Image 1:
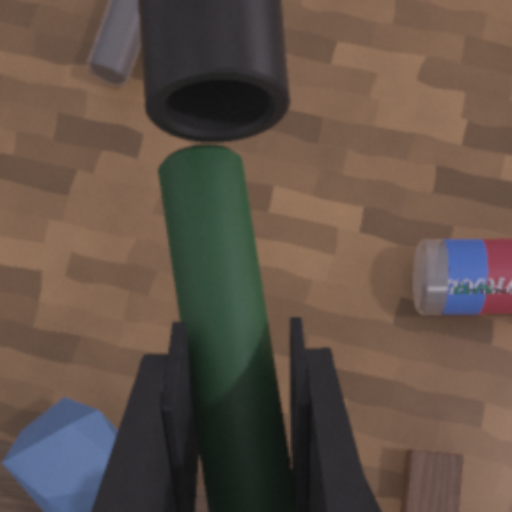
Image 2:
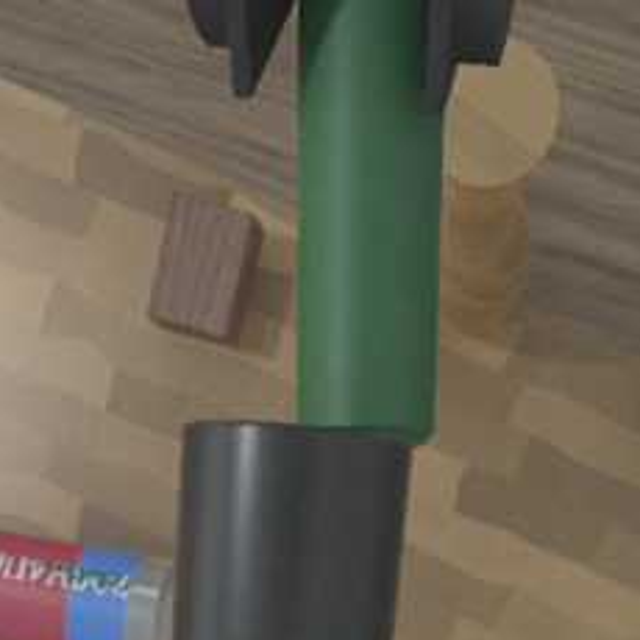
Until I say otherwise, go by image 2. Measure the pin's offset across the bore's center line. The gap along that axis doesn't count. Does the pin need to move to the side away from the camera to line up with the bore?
No
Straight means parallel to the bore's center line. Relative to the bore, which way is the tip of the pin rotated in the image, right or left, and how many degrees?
Right, 4 degrees
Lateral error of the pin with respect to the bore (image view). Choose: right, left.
Right
